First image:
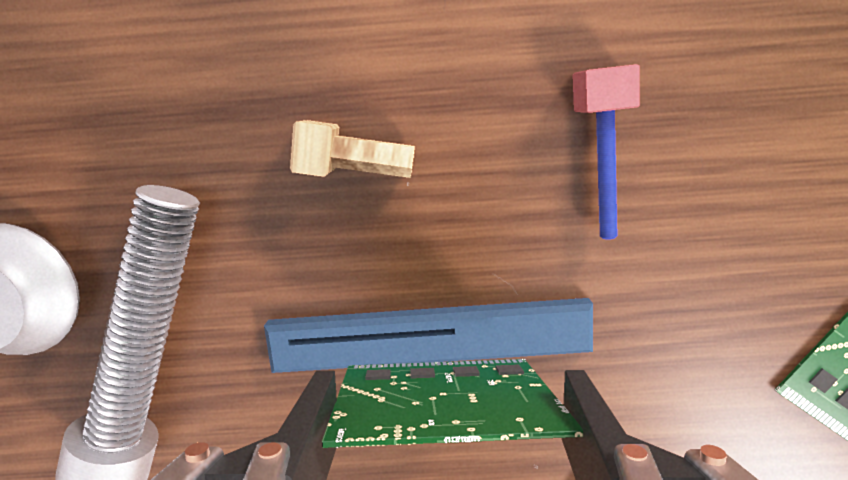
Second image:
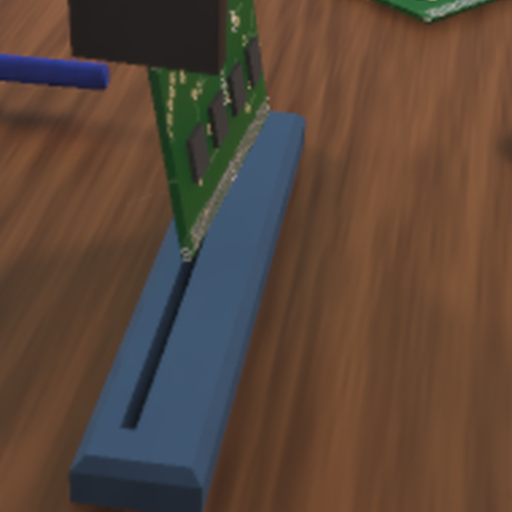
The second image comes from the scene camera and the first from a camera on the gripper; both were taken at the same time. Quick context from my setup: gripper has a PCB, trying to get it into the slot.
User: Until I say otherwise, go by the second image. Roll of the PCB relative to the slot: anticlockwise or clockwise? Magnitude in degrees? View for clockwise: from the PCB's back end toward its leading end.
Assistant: 3.1 degrees clockwise
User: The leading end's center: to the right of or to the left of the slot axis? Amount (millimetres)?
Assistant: 9.7 mm right
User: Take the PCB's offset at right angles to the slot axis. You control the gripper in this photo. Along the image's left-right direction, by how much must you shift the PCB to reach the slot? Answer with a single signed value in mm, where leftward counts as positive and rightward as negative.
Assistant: +9.7 mm
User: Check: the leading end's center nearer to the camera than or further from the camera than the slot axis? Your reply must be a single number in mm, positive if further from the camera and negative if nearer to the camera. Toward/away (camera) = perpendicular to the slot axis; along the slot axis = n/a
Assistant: +22.3
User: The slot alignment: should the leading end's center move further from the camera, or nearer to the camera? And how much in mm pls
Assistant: 22.3 mm nearer
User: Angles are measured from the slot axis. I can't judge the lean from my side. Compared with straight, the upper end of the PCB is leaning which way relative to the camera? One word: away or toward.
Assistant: away
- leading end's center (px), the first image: x=437, y=364
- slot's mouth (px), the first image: x=371, y=337
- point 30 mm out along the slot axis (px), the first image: x=361, y=377
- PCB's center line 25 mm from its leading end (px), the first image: x=442, y=388
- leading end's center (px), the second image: x=230, y=180
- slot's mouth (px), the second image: x=169, y=314
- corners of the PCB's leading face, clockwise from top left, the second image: x=260, y=116, x=268, y=116, x=193, y=258, x=183, y=258
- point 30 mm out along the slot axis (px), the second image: x=171, y=153
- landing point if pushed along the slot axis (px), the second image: x=228, y=245
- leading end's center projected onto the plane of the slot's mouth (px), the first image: x=436, y=347
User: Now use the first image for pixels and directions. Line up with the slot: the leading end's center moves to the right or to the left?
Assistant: left
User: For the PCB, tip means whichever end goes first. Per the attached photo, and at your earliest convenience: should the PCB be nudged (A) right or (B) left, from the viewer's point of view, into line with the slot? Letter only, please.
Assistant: B
